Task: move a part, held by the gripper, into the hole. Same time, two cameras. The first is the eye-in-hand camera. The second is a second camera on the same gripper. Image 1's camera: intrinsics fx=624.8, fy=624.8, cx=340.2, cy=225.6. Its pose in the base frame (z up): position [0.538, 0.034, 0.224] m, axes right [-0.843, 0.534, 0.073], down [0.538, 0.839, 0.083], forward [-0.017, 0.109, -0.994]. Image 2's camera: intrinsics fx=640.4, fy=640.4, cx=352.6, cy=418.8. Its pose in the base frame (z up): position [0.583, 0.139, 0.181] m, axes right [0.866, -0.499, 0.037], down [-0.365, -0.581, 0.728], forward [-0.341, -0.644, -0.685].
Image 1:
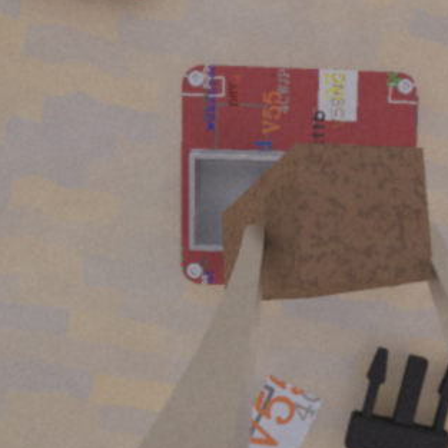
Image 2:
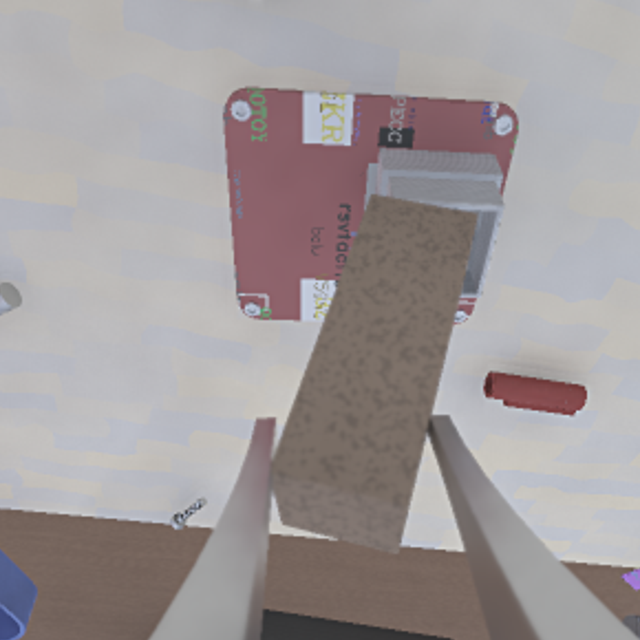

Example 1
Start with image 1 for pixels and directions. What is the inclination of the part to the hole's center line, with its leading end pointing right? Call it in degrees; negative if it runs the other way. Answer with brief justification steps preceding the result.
Leading end at [266, 256]
50 mm back along its center line: [319, 233]
If it were straight, that would be at [256, 286]
The difference has a component of 63.2 px right
At about 4.43 px/mm, that's 63.2 / 4.43 = 14.3 mm
Its tail end leans asin(14.3 / 50) = 17° that way, so its leading end points left
Final answer: -17
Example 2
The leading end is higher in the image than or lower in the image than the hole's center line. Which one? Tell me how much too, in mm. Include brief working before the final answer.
Leading end at [266, 256], hole at [238, 203]
Gap along the axis ≈ 19.9 mm
Pushed straight in, it lands at [269, 248]
Its miss has a component of 46.1 px toward the bottom of the picture
Scale that way ≈ 2.99 px/mm
Offset = 46.1 / 2.99 = 15.4 mm
Final answer: 15.4 mm lower
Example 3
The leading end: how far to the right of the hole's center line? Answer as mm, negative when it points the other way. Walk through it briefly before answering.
Leading end at [266, 256], hole at [238, 203]
Gap along the axis ≈ 19.9 mm
Pushed straight in, it lands at [269, 248]
Its miss has a component of 30.3 px right
Scale that way ≈ 3.02 px/mm
Offset = 30.3 / 3.02 = 10.0 mm
Final answer: 10.0
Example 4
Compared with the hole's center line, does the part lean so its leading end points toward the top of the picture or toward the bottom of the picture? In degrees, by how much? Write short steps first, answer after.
Leading end at [266, 256]
50 mm back along its center line: [319, 233]
If it were straight, that would be at [256, 286]
The difference has a component of 49.9 px toward the top of the picture
At about 4.38 px/mm, that's 49.9 / 4.38 = 11.4 mm
Its tail end leans asin(11.4 / 50) = 13° that way, so its leading end points toward the bottom of the picture
Final answer: 13 deg down
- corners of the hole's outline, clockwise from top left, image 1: [194, 158], [282, 160], [280, 246], [194, 245]
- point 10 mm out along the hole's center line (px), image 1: [235, 204]
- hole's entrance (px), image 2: [439, 253]
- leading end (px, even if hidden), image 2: [419, 242]
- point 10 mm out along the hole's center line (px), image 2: [444, 272]
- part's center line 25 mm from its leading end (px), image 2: [397, 315]
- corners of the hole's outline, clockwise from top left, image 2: [397, 206], [498, 210], [477, 294], [386, 291]
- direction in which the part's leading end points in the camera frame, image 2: [0.26, -0.83, 0.49]
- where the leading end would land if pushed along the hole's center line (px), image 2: [412, 204]
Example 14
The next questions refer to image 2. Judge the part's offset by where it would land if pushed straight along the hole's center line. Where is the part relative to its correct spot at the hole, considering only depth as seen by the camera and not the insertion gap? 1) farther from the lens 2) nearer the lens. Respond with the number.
2
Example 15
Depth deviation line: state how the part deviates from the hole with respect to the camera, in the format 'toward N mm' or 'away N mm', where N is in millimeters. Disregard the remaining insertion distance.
toward 17.7 mm
